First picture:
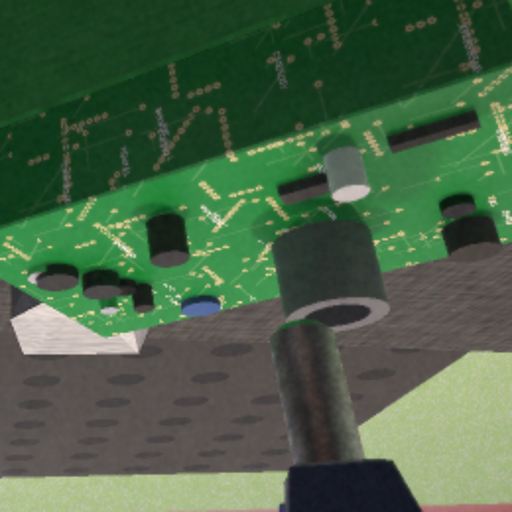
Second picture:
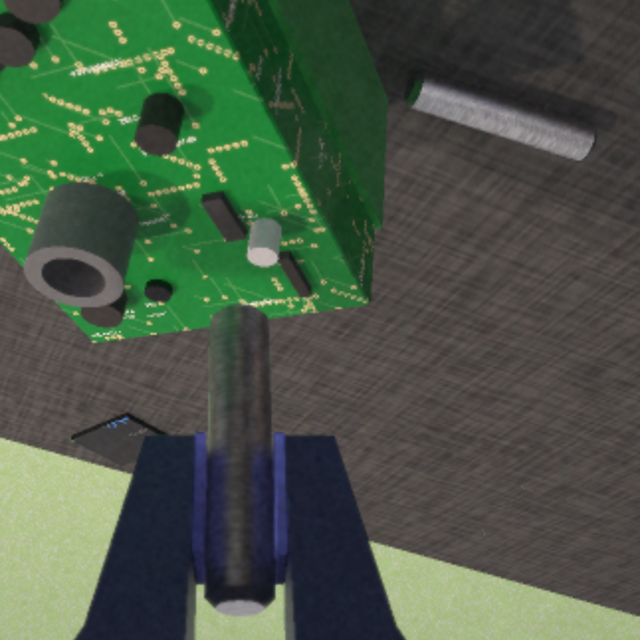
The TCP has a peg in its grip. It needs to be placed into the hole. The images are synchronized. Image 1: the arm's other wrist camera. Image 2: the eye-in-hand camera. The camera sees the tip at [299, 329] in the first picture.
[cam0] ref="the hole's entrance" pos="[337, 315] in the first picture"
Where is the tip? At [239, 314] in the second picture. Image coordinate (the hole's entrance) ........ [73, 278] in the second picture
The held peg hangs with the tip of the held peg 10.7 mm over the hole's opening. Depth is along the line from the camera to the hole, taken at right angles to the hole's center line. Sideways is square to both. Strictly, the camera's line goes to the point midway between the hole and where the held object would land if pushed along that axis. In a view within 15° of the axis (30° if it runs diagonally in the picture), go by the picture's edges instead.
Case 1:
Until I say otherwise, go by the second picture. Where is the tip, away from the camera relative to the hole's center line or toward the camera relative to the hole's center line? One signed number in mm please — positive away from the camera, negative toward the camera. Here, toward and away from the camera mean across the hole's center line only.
-15.7
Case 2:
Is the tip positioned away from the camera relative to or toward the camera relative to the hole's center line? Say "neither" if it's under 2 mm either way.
toward
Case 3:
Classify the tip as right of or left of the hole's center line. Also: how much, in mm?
24.6 mm right
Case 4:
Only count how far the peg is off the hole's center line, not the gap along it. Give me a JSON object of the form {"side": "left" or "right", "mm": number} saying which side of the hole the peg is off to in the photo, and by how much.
{"side": "right", "mm": 24.6}
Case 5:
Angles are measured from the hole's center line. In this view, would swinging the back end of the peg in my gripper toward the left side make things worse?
No
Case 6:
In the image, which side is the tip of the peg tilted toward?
Left
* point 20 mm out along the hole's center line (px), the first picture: [365, 443]
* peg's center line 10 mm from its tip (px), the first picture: [315, 402]
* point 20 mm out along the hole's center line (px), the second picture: [41, 390]
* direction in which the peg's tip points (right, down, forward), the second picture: [0.00, -0.80, 0.60]
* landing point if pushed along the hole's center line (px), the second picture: [248, 253]
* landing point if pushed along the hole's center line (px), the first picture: [284, 253]
